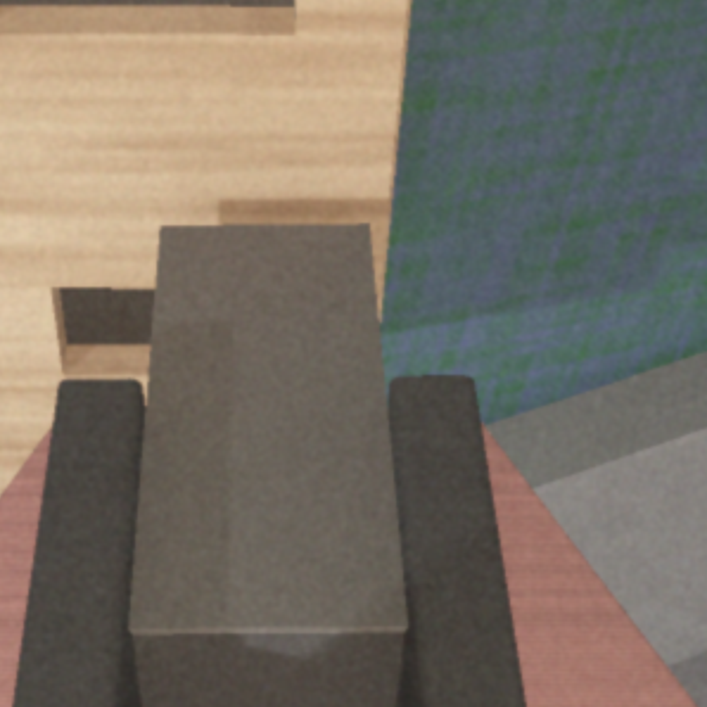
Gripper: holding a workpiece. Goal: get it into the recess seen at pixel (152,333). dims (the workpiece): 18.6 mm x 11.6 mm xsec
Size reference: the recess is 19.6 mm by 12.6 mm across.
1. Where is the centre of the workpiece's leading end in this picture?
(265, 271)

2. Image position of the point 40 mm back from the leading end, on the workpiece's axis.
(268, 651)

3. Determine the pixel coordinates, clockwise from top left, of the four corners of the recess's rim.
(50, 287), (248, 288), (248, 375), (62, 375)

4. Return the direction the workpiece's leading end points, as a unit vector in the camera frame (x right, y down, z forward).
[0.00, -0.70, 0.72]

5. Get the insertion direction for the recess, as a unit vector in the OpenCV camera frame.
[0.00, -0.70, 0.72]

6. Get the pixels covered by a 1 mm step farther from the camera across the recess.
6.9

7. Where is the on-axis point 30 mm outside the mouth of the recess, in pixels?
(133, 577)

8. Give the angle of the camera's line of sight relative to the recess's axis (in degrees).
44.9 degrees

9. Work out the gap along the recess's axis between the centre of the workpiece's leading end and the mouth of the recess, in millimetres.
6.1 mm

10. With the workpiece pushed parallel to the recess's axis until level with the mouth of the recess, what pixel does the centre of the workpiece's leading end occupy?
(264, 227)

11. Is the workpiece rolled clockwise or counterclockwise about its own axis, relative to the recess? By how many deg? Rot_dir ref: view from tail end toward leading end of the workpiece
Counterclockwise, 0.9 degrees

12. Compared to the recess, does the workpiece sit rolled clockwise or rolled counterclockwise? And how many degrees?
Counterclockwise, 0.9 degrees

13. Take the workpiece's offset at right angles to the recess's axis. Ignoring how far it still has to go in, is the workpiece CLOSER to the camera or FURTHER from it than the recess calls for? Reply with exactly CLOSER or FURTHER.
CLOSER

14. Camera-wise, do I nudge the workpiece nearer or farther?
farther
